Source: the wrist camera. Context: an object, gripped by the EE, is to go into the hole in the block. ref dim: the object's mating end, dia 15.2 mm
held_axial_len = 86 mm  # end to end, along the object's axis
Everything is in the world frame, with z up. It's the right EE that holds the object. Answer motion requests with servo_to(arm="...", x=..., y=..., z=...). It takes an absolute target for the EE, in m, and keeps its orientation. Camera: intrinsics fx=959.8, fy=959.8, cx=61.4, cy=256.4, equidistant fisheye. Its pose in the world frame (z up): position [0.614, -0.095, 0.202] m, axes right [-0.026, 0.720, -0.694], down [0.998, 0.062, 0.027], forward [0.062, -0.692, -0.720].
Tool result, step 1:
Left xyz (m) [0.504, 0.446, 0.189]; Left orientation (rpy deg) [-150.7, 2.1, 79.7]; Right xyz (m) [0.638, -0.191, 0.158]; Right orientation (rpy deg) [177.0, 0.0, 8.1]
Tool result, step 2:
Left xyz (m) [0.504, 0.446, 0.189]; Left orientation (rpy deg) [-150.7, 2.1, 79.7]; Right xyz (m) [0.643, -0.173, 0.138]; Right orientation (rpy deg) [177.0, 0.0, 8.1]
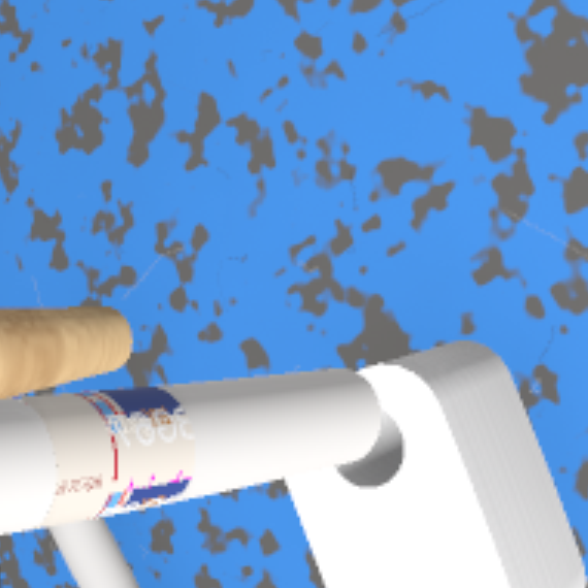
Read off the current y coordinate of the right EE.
-0.173 m
